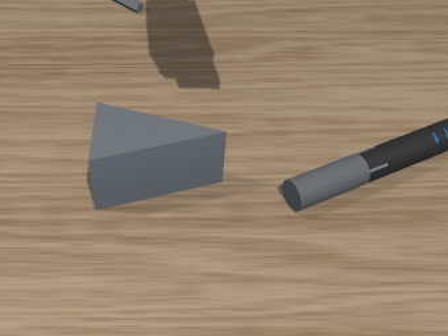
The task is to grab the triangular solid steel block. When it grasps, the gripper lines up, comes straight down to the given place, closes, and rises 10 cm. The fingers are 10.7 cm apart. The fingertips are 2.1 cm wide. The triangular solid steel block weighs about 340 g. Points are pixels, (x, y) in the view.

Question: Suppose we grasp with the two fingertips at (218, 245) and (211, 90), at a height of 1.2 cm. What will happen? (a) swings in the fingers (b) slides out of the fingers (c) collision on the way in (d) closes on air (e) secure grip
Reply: e
